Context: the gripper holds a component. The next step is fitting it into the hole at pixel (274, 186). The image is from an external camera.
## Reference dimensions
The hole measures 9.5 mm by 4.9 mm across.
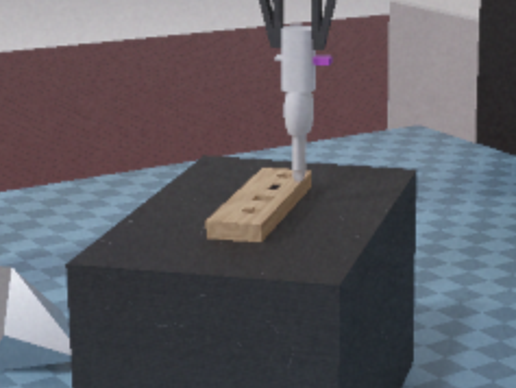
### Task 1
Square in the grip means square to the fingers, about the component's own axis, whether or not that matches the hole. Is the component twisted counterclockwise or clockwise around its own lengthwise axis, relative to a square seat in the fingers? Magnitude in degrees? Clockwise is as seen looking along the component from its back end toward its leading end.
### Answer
Unclear from this view: somewhere between 45° clockwise and 9° counterclockwise. I'd look again from closer, or from another side.

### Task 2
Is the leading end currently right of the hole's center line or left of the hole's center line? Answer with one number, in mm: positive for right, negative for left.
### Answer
11.5

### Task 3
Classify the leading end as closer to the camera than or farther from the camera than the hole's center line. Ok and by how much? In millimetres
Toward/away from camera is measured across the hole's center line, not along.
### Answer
Unclear from this view: somewhere between 10.0 mm closer and 6.0 mm farther. A closer look or another angle would help.

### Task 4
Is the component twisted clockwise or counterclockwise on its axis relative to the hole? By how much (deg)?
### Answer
Unclear from this view: probably between 33° clockwise and 21° counterclockwise. A closer look or another angle would help.

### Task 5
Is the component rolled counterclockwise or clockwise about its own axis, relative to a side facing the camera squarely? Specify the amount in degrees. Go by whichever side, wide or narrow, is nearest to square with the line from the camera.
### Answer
Hard to tell from this view: probably between 35° clockwise and 19° counterclockwise. I'd look again from closer, or from another side.
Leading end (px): (299, 180)
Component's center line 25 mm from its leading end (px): (299, 128)
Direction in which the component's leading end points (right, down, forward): [-0.03, 0.96, 0.28]
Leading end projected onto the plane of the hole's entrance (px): (299, 186)
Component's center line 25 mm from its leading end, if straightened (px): (299, 128)
